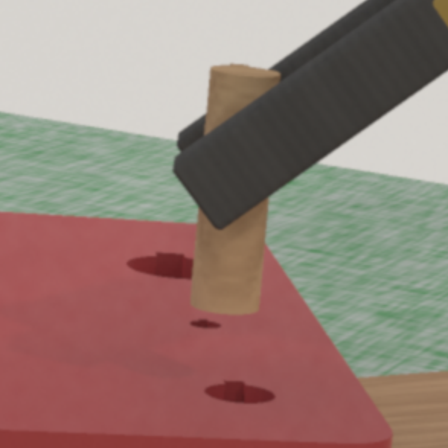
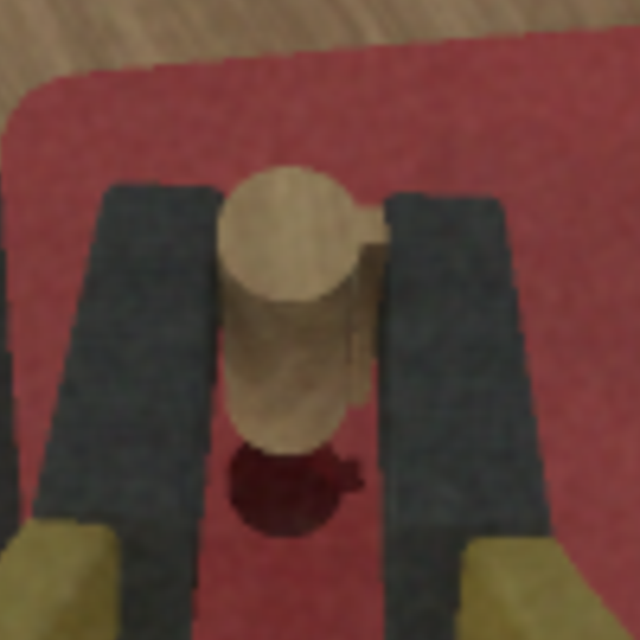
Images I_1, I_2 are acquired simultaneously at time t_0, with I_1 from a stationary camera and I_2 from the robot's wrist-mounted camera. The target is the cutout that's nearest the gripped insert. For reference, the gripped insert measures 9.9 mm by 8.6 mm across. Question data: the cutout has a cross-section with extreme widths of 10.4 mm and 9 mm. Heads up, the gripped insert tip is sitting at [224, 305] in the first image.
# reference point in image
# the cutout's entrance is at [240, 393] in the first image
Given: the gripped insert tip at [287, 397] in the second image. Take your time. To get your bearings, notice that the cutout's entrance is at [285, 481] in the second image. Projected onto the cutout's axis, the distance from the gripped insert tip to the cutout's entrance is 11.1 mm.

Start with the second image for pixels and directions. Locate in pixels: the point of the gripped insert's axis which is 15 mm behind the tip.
[288, 322]
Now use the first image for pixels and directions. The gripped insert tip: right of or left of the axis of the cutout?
left
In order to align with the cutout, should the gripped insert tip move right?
yes
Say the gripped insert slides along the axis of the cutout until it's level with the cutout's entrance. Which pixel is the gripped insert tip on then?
[217, 391]
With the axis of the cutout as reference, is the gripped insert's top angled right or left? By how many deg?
0°
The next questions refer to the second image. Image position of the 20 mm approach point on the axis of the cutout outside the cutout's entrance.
[286, 395]
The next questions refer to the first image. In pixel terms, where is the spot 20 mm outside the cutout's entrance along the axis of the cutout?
[254, 238]
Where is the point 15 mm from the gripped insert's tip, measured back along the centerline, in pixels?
[234, 188]
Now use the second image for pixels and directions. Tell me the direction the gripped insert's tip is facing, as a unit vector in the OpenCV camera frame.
[-0.05, 0.33, 0.94]
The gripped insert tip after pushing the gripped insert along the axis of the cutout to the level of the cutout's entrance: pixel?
[286, 445]
